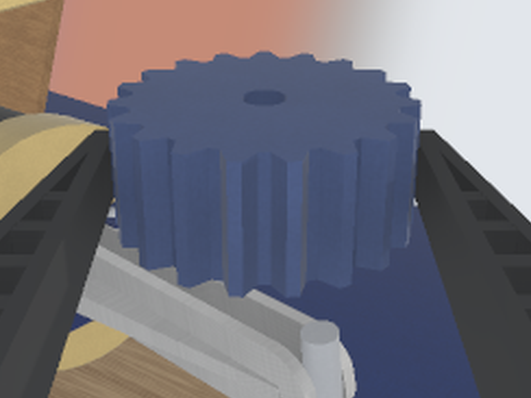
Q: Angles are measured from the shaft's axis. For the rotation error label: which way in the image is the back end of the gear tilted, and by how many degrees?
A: Right, 5°

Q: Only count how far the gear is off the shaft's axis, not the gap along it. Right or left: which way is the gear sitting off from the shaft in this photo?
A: left

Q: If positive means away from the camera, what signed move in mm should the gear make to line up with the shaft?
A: -2.2 mm

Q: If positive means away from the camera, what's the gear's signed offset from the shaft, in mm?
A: +2.2 mm

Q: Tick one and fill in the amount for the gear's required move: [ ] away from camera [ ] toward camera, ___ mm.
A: Toward camera, 2.2 mm
